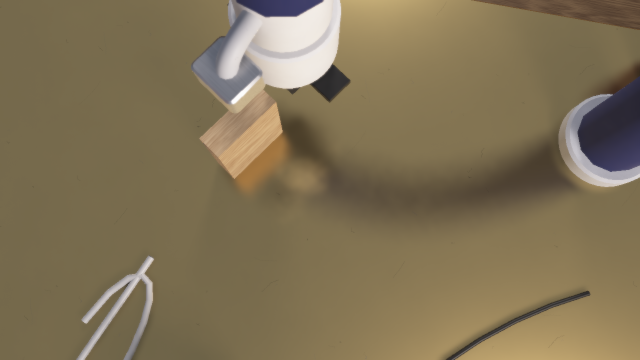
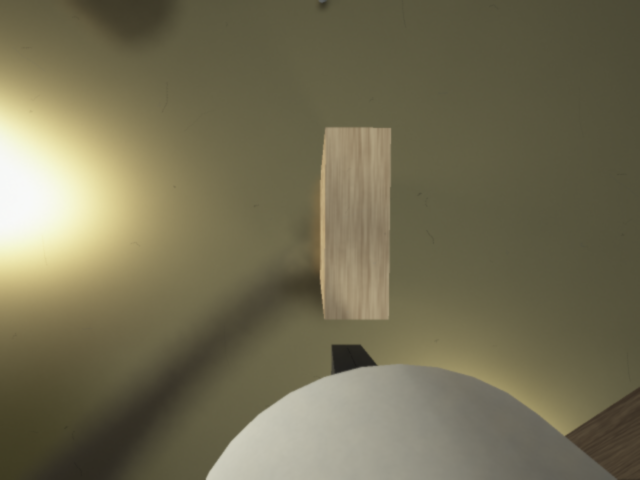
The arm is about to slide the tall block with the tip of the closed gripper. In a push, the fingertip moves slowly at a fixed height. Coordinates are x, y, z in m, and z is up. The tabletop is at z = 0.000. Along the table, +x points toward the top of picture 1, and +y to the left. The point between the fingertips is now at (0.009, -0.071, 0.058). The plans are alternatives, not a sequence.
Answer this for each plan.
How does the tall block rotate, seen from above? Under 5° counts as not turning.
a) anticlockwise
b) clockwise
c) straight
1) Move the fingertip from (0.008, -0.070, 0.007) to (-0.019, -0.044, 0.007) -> c
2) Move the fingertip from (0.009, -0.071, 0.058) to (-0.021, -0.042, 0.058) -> c
